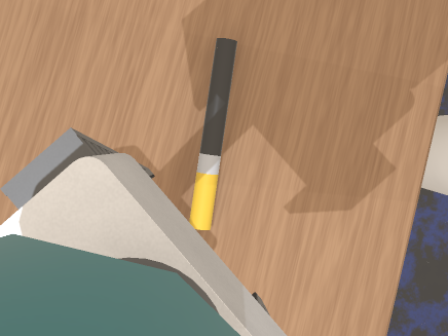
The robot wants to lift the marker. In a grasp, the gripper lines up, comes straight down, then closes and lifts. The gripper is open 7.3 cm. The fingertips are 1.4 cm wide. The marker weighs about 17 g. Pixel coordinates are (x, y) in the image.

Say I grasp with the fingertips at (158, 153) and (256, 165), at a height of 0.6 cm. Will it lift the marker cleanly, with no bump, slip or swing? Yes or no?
Yes
